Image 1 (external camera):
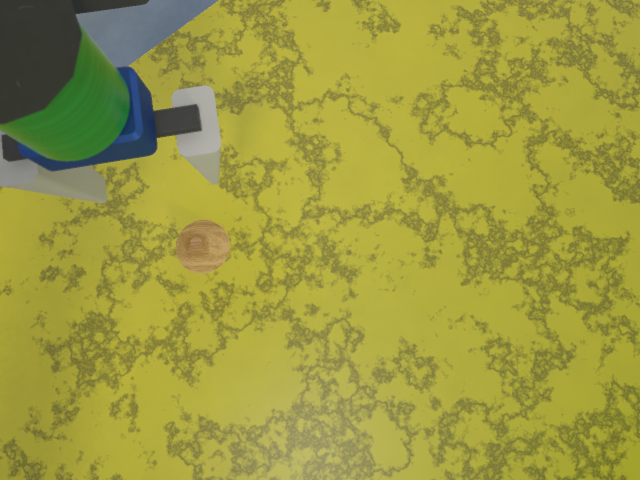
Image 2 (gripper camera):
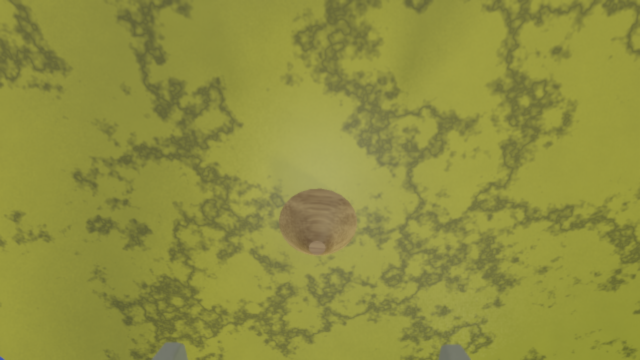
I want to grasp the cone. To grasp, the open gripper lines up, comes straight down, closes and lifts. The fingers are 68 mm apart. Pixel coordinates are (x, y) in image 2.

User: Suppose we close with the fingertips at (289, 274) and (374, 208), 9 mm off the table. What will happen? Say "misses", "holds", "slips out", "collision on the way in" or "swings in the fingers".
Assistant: slips out
